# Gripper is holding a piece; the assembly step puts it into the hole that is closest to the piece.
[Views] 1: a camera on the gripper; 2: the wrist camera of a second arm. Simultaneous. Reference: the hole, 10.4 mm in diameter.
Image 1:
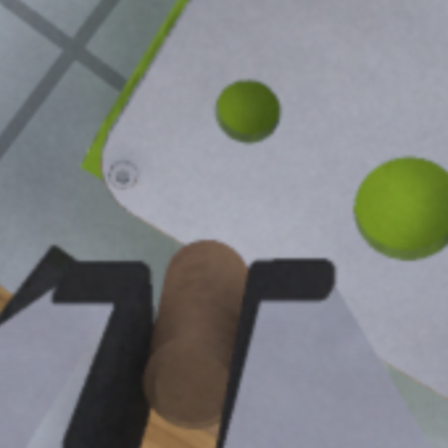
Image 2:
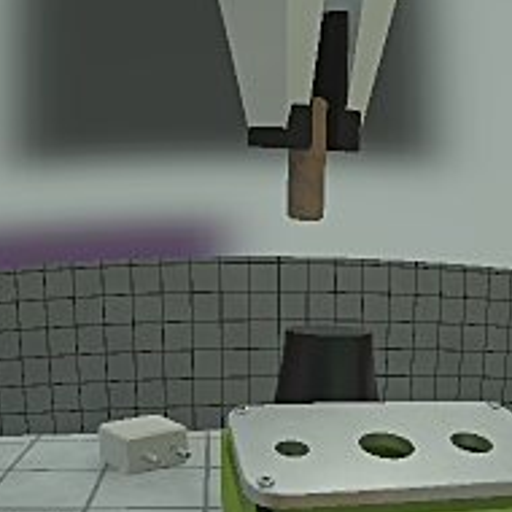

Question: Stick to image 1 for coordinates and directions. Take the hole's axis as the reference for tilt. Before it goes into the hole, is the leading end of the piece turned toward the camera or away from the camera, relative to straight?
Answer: away
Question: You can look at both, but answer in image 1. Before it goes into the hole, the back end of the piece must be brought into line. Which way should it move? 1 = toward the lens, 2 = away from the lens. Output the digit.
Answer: 2
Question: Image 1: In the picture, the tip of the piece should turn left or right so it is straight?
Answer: right
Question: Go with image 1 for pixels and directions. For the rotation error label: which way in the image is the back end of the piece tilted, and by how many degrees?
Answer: Right, 2°
